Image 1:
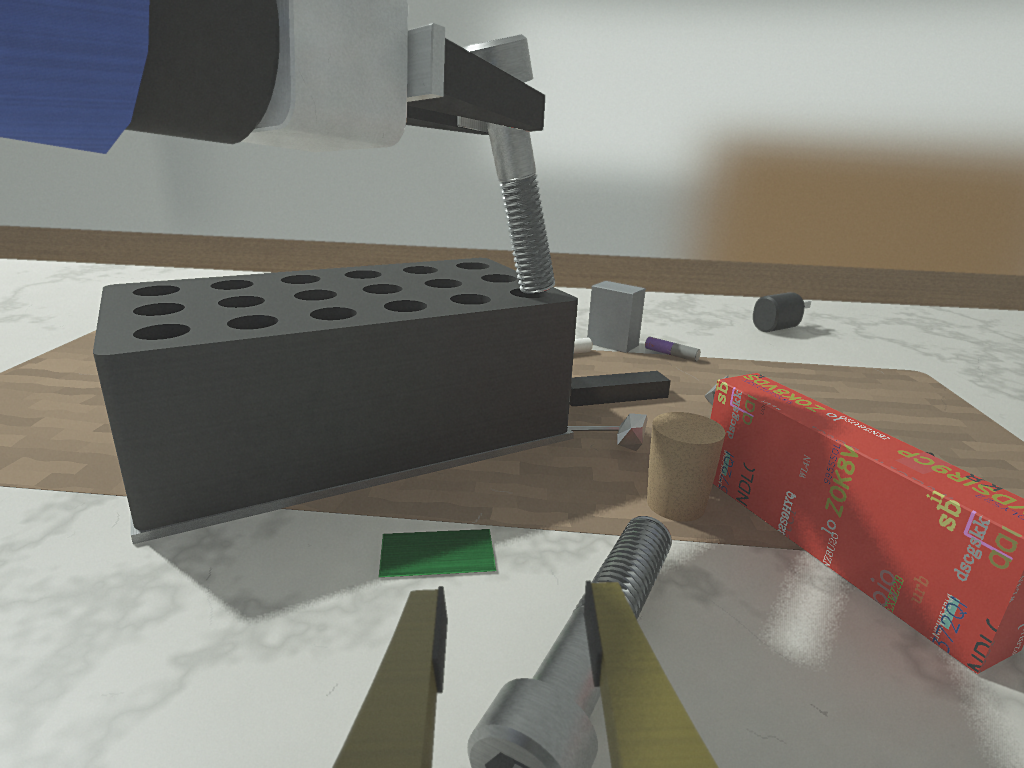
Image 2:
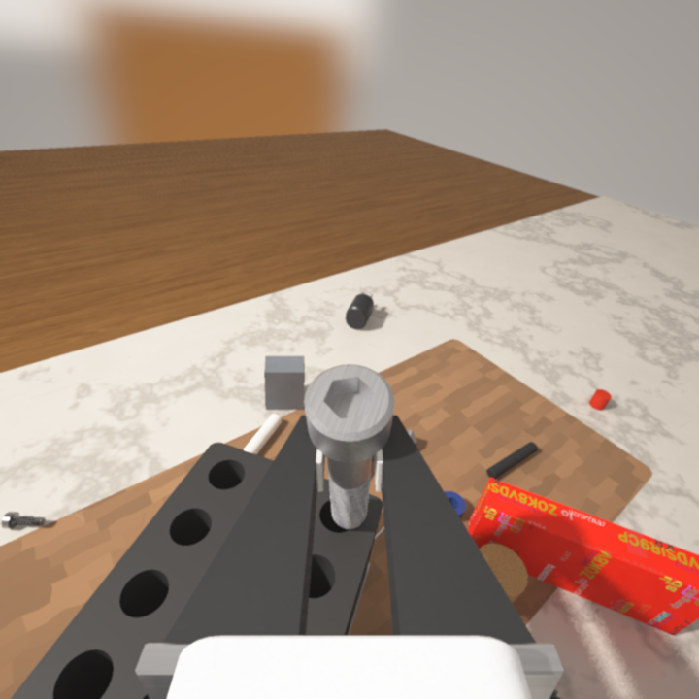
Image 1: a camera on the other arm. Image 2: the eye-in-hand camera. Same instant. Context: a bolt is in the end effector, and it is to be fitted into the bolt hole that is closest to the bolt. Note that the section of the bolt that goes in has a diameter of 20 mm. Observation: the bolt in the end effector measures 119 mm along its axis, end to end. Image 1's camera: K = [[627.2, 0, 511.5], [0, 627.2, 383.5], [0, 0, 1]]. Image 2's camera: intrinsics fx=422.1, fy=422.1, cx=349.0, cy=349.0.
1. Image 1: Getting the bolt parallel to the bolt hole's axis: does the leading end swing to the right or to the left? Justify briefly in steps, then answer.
Leading end at (537, 287)
50 mm back along its center line: (520, 194)
If it were straight, that would be at (543, 190)
The difference has a component of 22.2 px to the left
At about 1.98 px/mm, that's 22.2 / 1.98 = 11.2 mm
Its rear end leans asin(11.2 / 50) = 13° that way, so its leading end points to the right
So: Left

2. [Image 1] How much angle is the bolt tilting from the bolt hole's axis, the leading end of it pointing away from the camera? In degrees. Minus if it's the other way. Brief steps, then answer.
If it were straight, the bolt would be seen about 76° from end-on
It's seen about 69° from end-on
Its rear end leans 76 - 69 = 7° nearer to the camera, so its leading end points further from the camera
So: 7

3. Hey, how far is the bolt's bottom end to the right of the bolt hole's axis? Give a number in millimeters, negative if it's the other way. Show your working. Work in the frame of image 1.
Leading end at (537, 287), bolt hole at (529, 292)
Gap along the axis ≈ 4.5 mm
Pushed straight in, it lands at (537, 295)
Its miss has a component of 8.1 px to the right
Scale that way ≈ 1.84 px/mm
Offset = 8.1 / 1.84 = 4.4 mm
So: 4.4

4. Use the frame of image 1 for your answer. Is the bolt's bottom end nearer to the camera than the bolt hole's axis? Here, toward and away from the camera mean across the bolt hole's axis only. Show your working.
Image 1: leading end at (537, 287), bolt hole at (529, 292)
Image 2: leading end at (349, 511), bolt hole at (338, 514)
Let g be the gap along the axis, d the offset away from image 1's camera, and s the offset to the right in image 1
s ≈ 4.4 mm
In image 1 it looks 3.3 mm out along the axis: 0.97 g + 0.25 d = 3.3
In image 2 it looks 5.9 mm across the axis (right is positive): -0.72 d + 0.69 s = 5.9
Solving: g = 4.4 mm, d = -4.0 mm
So: Yes
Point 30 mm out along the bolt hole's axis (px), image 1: (532, 237)
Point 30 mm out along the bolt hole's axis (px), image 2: (342, 483)
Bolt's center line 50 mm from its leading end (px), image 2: (349, 476)
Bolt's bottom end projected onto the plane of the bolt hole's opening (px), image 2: (348, 515)

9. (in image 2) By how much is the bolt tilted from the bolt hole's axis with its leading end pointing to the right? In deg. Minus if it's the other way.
3

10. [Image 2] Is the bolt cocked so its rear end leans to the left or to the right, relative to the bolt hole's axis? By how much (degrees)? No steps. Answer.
Left, 3 degrees
